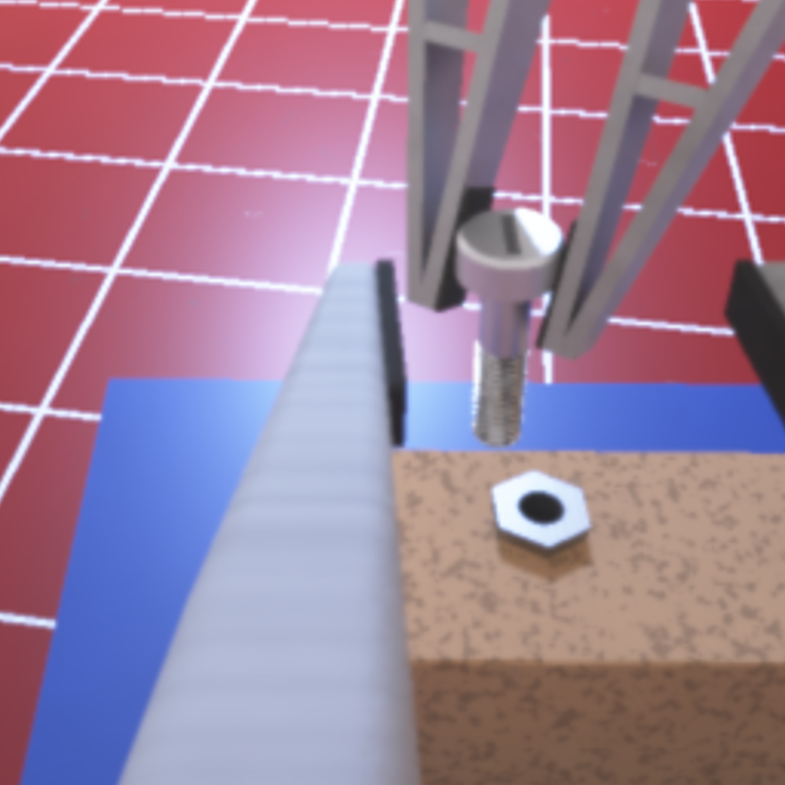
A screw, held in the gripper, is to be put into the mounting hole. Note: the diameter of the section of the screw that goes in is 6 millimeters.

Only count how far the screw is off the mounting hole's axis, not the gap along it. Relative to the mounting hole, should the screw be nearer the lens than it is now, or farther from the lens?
Farther

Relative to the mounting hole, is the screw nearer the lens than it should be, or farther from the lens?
Nearer

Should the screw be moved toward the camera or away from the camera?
away from the camera

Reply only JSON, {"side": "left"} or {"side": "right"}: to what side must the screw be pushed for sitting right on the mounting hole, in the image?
{"side": "right"}

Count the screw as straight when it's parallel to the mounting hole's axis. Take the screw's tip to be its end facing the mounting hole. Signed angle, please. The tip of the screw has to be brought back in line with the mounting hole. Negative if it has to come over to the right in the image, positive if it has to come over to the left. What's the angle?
3°
